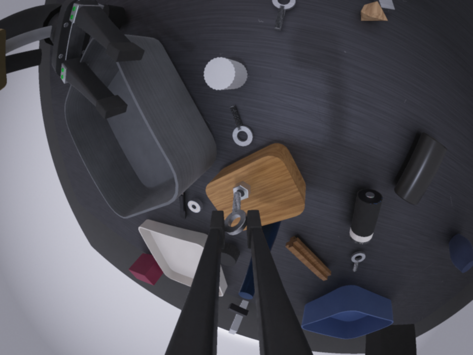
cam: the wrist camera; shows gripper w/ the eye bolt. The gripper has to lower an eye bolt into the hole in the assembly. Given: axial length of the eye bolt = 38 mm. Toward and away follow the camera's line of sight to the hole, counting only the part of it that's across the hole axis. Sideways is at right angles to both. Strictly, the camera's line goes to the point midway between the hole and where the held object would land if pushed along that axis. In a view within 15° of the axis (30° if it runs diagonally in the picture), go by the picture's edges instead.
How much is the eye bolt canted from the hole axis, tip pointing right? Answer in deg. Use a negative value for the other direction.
-19

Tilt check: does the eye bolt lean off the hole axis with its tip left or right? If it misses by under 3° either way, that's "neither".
left
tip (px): (237, 194)
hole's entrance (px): (240, 193)
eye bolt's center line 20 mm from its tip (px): (236, 212)
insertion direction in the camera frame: [0.34, -0.46, 0.82]
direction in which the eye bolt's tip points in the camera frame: [0.04, -0.60, 0.80]
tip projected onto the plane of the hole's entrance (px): (238, 191)
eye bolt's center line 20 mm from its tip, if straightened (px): (227, 208)
